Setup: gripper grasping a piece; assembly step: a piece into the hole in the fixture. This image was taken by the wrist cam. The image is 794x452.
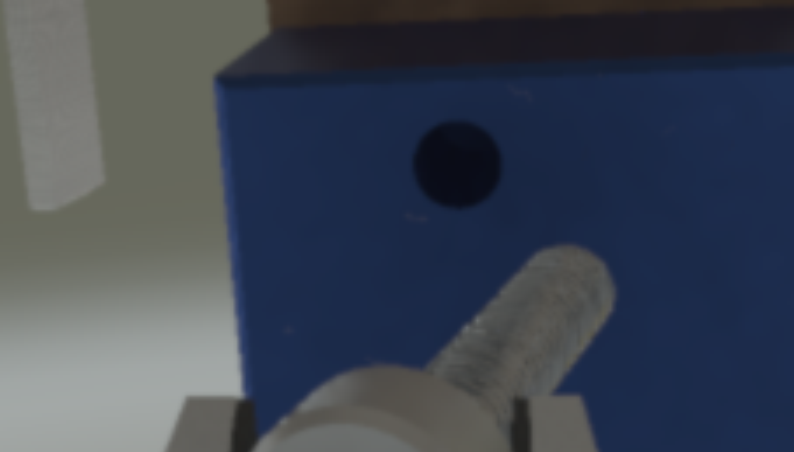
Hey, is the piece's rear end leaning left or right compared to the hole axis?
Left
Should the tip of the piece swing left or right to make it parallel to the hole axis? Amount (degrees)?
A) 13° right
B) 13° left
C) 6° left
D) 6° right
B
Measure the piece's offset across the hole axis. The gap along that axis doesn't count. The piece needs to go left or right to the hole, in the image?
Left
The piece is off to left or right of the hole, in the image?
Right
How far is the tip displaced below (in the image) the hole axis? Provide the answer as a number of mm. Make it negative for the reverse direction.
6.2
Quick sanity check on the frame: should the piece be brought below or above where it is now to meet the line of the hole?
Above
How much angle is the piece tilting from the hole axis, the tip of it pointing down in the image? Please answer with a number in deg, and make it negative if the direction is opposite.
-1
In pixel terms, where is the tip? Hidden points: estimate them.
(568, 290)
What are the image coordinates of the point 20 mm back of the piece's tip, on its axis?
(518, 348)
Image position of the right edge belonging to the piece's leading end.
(614, 294)
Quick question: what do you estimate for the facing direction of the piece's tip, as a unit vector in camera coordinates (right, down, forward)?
[0.29, -0.32, 0.90]
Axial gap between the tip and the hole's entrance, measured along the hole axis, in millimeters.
Can't tell exactly from nearly end-on: about 26 to 48 mm. A look from the side would help.
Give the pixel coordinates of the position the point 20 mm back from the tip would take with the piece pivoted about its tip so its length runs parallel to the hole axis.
(567, 348)
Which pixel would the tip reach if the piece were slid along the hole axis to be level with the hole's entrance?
(569, 216)
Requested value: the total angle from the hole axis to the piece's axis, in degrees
13°
